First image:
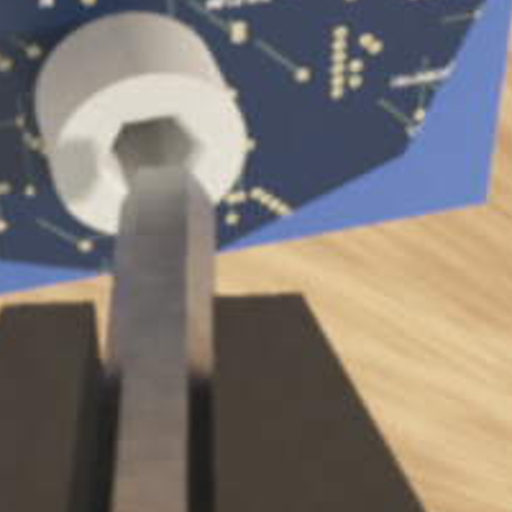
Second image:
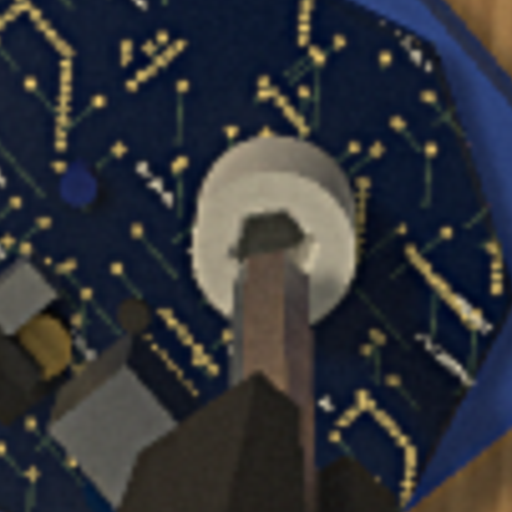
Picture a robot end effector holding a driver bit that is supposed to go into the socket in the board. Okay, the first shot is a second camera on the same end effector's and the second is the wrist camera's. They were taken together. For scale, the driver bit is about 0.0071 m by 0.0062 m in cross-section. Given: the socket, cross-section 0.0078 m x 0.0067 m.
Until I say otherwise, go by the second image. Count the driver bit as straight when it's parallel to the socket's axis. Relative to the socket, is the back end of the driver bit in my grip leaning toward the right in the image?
Yes

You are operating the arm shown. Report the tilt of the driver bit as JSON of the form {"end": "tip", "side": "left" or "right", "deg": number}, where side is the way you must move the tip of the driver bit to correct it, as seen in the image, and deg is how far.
{"end": "tip", "side": "right", "deg": 4}

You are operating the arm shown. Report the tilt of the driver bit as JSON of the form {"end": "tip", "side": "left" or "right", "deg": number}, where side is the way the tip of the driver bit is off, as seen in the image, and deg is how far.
{"end": "tip", "side": "left", "deg": 4}

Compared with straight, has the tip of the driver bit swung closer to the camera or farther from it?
closer

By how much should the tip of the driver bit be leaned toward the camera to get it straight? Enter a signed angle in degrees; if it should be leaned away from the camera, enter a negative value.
-16°

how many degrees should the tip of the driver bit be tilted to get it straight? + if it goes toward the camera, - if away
-16°
